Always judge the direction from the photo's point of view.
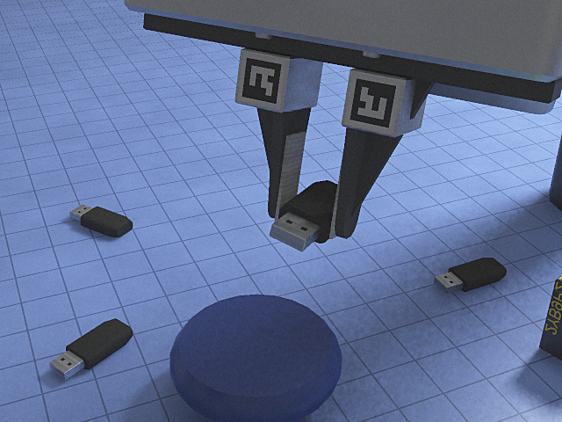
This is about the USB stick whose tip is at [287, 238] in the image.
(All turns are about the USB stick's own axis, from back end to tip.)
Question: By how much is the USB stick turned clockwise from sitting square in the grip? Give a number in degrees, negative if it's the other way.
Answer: 11
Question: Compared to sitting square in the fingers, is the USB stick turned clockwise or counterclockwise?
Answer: Clockwise
